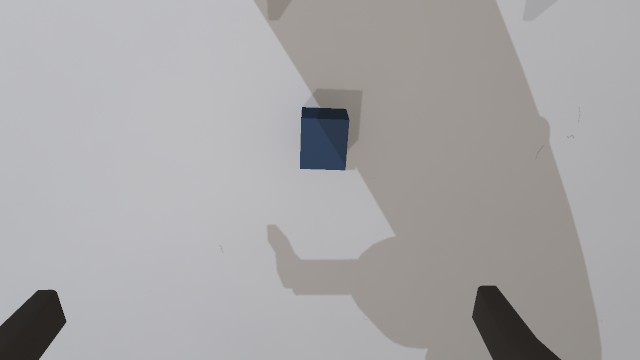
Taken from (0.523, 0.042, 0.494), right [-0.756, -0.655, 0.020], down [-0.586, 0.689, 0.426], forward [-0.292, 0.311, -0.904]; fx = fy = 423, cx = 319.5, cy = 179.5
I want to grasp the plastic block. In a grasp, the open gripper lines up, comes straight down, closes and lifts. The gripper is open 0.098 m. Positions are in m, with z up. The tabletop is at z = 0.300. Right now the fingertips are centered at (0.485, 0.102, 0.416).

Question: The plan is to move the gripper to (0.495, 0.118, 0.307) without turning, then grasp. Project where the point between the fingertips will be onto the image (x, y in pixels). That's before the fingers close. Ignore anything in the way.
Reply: (252, 157)

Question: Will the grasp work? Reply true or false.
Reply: false

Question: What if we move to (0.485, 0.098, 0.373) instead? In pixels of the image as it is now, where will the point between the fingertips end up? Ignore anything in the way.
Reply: (287, 208)

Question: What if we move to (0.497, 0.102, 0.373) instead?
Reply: (252, 195)

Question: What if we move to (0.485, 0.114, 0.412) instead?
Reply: (241, 324)
